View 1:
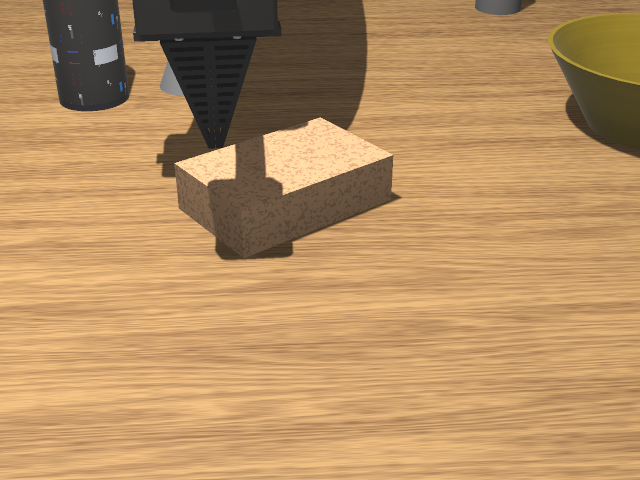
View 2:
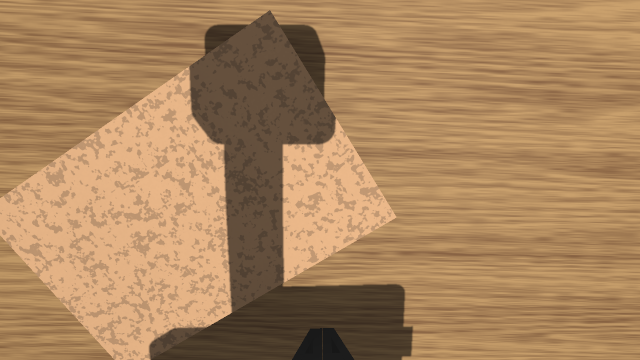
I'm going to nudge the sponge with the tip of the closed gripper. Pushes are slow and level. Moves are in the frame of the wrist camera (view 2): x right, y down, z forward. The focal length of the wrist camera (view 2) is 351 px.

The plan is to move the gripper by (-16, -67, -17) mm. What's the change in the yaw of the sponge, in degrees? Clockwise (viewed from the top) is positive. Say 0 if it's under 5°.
-30
